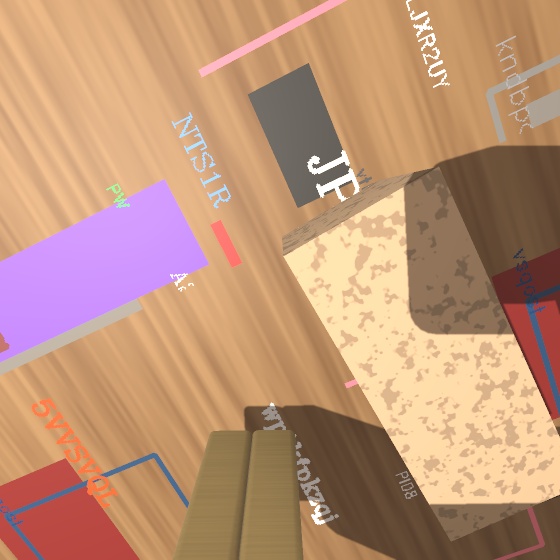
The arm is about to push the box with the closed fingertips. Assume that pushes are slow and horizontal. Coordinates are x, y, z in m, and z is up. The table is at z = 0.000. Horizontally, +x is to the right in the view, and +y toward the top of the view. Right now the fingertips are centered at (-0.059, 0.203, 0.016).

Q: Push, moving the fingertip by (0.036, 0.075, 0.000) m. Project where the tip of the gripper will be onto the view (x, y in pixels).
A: (384, 199)

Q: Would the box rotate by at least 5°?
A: Yes

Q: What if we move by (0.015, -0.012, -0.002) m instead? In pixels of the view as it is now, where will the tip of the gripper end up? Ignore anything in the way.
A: (300, 470)

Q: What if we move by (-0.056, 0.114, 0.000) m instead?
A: (1, 24)

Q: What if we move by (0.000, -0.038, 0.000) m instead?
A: (255, 539)
